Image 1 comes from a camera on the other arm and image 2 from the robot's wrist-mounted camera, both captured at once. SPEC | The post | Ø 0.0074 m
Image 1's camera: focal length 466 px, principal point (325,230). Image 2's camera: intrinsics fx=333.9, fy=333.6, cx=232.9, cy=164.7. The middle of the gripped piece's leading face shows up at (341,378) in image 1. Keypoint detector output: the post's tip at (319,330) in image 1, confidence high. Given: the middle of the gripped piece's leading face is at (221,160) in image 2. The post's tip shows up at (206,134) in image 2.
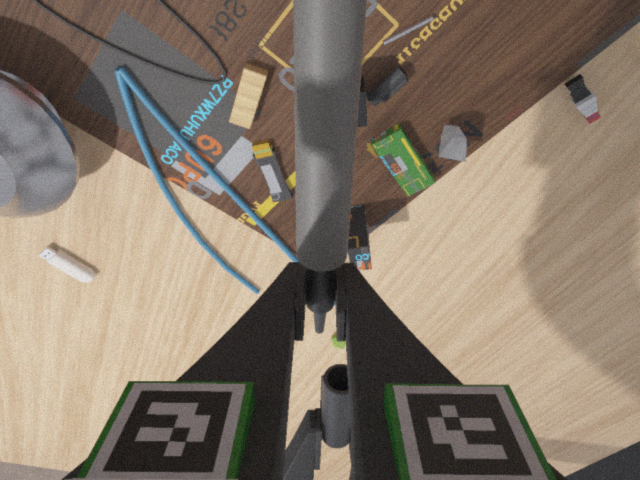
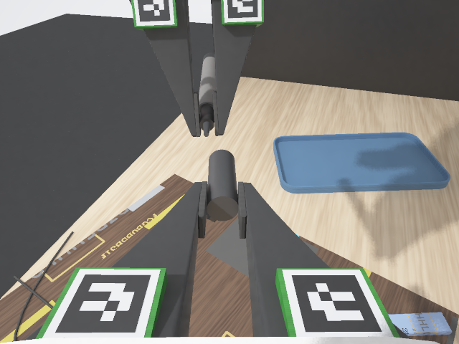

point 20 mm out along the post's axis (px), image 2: (204,158)
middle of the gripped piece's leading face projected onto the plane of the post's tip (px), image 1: (345,328)
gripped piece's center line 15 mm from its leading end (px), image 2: (222,182)
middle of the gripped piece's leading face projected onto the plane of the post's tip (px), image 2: (221,135)
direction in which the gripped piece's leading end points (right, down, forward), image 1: [0.03, -0.79, -0.62]

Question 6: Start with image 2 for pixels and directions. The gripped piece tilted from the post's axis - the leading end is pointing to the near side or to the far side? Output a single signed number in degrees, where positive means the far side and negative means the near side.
0
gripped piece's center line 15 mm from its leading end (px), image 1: (338,408)

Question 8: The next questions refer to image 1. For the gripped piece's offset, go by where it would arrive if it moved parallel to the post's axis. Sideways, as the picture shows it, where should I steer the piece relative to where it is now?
Further left

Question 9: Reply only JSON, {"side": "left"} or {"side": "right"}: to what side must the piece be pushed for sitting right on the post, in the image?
{"side": "left"}
